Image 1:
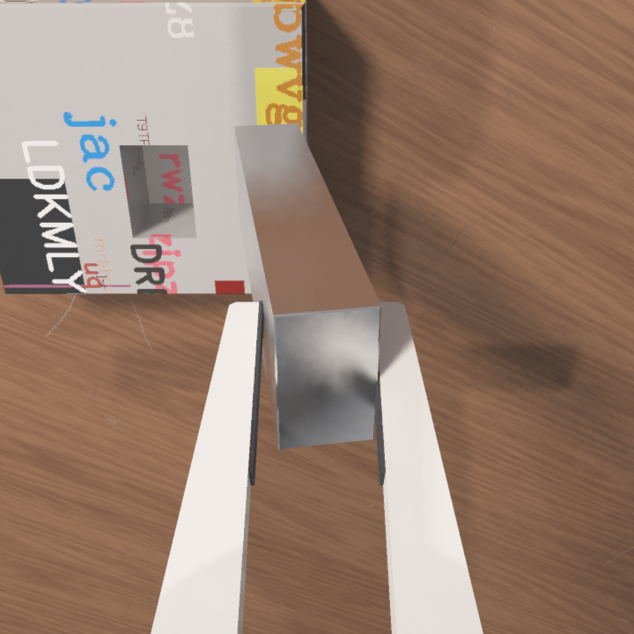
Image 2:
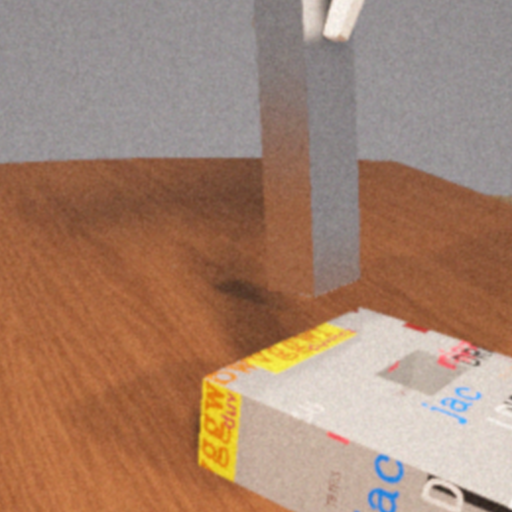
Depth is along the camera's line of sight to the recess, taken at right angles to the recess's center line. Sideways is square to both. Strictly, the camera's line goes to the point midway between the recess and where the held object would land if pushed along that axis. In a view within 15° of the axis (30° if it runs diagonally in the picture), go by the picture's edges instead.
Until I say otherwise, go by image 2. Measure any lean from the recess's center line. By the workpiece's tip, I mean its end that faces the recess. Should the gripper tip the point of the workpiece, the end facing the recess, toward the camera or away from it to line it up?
Away from it
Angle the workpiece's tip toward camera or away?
away
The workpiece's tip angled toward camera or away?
toward
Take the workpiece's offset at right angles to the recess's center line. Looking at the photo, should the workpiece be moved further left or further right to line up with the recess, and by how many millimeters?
Further right, 35 mm
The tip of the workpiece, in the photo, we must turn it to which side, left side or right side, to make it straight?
left
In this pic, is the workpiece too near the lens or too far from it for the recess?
Too far
